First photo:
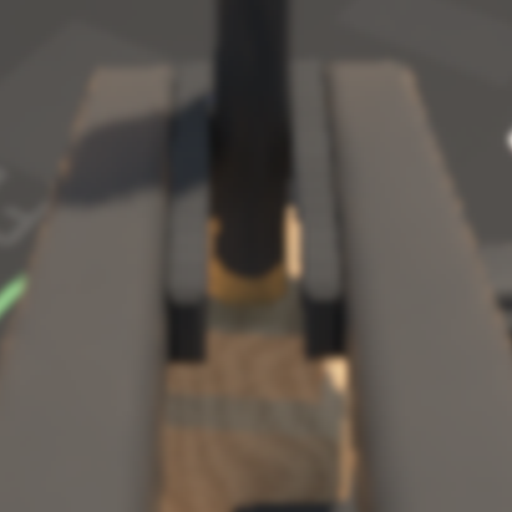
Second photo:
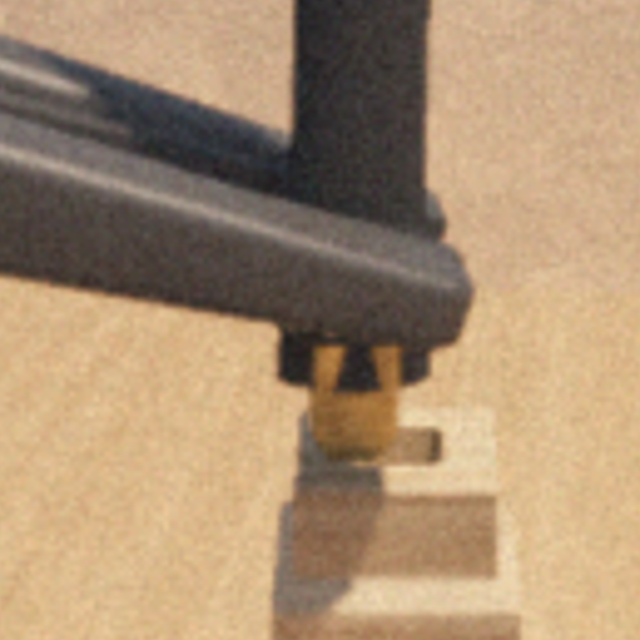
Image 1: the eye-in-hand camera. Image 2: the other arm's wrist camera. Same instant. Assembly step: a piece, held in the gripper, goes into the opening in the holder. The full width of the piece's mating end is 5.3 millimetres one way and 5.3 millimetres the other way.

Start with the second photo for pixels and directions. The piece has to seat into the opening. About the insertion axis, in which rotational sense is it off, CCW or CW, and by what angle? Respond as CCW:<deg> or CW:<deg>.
CCW:7
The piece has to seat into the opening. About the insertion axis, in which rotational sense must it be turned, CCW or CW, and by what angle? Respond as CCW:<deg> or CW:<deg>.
CW:7
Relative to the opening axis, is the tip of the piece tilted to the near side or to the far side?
Far side
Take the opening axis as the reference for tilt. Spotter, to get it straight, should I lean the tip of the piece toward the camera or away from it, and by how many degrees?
Toward the camera, 2°
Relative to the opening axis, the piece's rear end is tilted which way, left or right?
Right
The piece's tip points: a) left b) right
a
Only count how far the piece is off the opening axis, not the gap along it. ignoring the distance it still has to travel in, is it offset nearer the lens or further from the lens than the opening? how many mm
nearer the lens, 1.2 mm
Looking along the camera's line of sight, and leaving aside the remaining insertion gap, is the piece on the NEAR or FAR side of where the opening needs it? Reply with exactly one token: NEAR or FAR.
NEAR
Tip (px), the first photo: (247, 290)
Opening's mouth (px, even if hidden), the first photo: (233, 262)
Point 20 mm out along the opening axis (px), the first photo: (228, 25)
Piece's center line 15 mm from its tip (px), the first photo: (251, 110)
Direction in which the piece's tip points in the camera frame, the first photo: [-0.01, 0.80, 0.60]
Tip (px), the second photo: (351, 450)
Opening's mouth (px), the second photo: (395, 445)
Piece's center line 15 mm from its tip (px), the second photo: (356, 225)
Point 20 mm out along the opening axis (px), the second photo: (395, 140)
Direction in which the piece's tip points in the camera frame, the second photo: [-0.03, 0.88, 0.48]
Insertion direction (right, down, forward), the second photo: [0.00, 0.89, 0.45]
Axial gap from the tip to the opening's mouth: 0.2 mm
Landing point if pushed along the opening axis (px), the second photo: (351, 453)
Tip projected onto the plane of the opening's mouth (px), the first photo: (247, 292)
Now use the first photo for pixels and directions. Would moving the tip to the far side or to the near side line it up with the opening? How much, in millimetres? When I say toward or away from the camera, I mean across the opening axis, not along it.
2.9 mm to the far side
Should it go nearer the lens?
No
